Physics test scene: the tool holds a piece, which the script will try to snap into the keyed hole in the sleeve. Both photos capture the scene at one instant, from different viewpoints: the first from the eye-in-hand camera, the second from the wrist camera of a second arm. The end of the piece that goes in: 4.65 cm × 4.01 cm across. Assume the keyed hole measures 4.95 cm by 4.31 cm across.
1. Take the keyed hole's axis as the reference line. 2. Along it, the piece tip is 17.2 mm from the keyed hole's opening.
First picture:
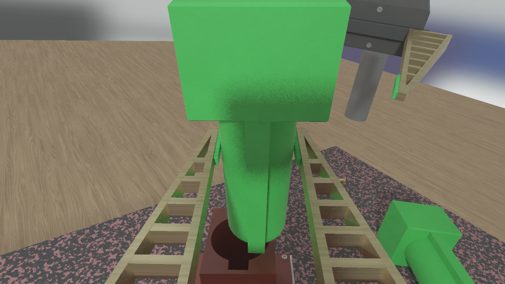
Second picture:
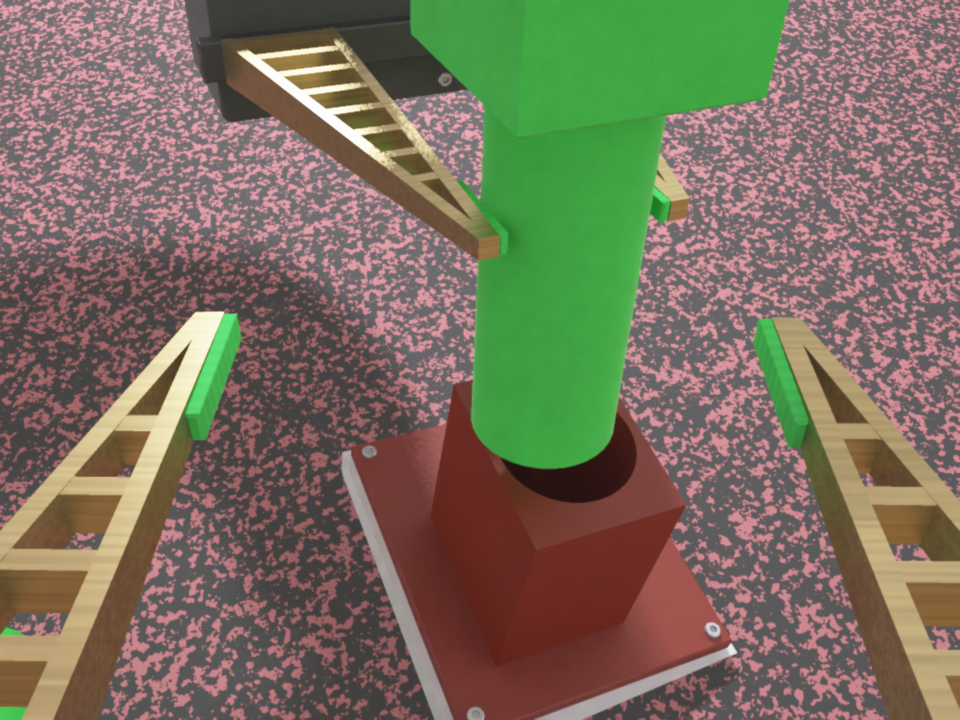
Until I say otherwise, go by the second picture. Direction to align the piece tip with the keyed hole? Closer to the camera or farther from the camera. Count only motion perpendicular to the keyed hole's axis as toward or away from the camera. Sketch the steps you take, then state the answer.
The second picture: tip at (542, 418), keyed hole at (566, 442)
The first picture: tip at (256, 217), keyed hole at (240, 236)
Let g be the gap along the axis, d the offset away from the second picture's camera, and s the offset to the right in the second picture
s ≈ -8.8 mm
In the second picture it looks 4.3 mm out along the axis: 0.63 g + 0.77 d + 0.02 s = 4.3
In the first picture it looks 11.5 mm out along the axis: 0.69 g - 0.51 d + 0.52 s = 11.5
Solving: g = 17.2 mm, d = -8.3 mm
So: Farther
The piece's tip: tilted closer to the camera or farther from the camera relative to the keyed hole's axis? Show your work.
If it were straight, the piece would be seen about 40° from end-on
It's seen about 48° from end-on
Its back end leans 48 - 40 = 8° farther from the camera, so its tip points closer to the camera
So: Closer
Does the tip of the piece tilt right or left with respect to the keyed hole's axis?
Right
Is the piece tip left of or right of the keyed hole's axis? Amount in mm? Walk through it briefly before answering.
Tip at (542, 418), keyed hole at (566, 442)
Gap along the axis ≈ 17.2 mm
Pushed straight in, it lands at (531, 454)
Its miss has a component of 29.6 px left
Scale that way ≈ 3.38 px/mm
Offset = 29.6 / 3.38 = 8.8 mm
So: 8.8 mm left
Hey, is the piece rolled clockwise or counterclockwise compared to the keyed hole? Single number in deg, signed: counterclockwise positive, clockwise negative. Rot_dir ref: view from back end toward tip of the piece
0
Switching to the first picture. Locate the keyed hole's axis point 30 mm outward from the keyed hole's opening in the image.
(238, 204)
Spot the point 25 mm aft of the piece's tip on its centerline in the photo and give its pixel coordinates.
(256, 194)
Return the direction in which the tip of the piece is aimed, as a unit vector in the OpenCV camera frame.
[0.00, 0.78, 0.63]
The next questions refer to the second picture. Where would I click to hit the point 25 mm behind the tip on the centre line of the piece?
(549, 347)
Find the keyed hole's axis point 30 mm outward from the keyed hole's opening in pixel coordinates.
(588, 377)
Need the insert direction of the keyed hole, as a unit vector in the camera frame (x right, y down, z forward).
[-0.13, 0.66, 0.74]
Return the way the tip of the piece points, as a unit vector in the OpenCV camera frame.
[-0.04, 0.78, 0.63]
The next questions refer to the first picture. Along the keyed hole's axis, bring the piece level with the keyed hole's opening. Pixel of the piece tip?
(257, 235)
